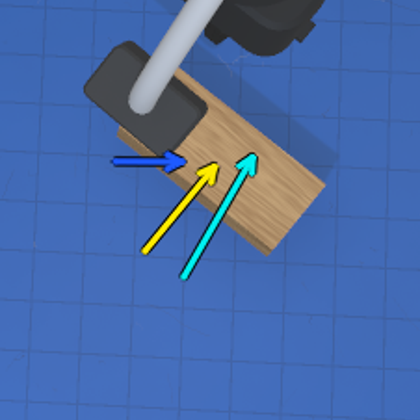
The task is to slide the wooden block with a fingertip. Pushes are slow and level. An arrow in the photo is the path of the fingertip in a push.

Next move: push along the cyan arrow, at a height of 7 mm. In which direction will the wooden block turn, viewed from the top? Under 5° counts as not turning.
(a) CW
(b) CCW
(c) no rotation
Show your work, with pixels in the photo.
The push goes from (183, 277) to (252, 156).
In the photo, it goes mostly up.
The center of mass is at (219, 159).
The push's line passes right of the center of mass.
Pushing up, right of the center of mass, turns it counterclockwise.
Answer: b
